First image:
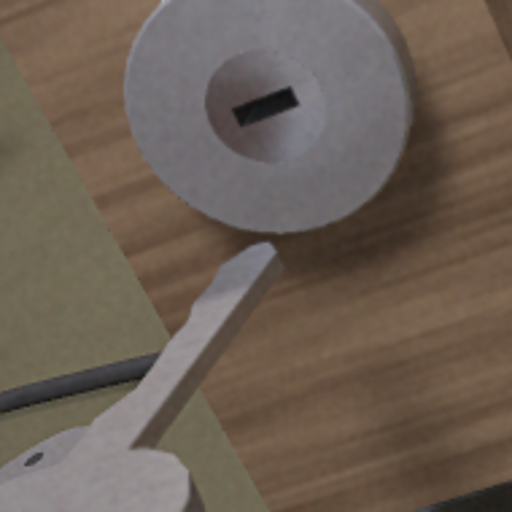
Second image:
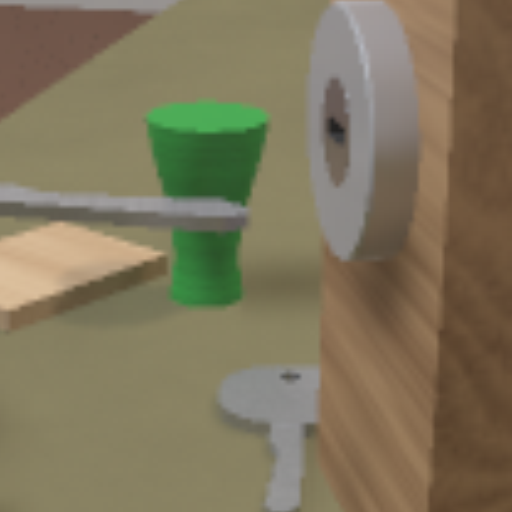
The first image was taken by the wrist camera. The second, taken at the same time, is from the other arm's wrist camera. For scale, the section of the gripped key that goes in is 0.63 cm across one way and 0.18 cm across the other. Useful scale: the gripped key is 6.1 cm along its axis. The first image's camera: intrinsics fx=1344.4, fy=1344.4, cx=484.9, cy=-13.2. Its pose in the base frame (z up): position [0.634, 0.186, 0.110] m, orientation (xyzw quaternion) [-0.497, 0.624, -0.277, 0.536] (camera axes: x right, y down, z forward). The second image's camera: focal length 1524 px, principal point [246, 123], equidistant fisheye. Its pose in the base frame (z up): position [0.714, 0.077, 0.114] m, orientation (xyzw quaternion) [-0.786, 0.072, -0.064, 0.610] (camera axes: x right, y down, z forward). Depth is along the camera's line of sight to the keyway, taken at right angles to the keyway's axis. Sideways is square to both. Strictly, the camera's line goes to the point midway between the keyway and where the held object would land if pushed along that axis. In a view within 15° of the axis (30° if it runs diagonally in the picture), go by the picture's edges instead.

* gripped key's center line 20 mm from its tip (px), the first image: [173, 369]
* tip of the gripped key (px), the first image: [263, 252]
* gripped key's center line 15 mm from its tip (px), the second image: [116, 208]
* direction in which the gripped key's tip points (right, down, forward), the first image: [0.22, -0.30, 0.93]
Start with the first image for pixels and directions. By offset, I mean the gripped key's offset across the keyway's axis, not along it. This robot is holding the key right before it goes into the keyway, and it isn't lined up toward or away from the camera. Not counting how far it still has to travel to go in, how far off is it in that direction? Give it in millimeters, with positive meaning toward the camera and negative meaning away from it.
-9.4 mm
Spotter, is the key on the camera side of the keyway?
No
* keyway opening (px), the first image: [265, 106]
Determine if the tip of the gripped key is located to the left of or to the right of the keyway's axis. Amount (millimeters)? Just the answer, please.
6.0 mm right
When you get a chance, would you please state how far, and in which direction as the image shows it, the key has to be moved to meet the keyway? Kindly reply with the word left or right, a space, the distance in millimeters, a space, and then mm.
left 6.0 mm
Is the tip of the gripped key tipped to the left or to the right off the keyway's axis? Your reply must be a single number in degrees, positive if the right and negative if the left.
8
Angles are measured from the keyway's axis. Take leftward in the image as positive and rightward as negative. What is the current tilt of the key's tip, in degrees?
-8°
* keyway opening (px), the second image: [336, 131]
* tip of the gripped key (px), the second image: [248, 217]
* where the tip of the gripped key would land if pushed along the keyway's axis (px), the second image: [326, 214]
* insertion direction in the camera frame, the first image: [0.07, -0.32, 0.94]
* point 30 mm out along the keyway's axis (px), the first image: [181, 262]
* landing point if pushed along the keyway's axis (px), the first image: [283, 206]
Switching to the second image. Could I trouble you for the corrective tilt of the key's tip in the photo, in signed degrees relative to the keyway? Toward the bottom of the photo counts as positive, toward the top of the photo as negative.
-6°
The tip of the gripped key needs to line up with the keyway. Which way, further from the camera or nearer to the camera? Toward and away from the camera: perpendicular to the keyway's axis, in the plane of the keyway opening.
nearer
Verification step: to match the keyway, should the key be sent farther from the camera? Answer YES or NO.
NO
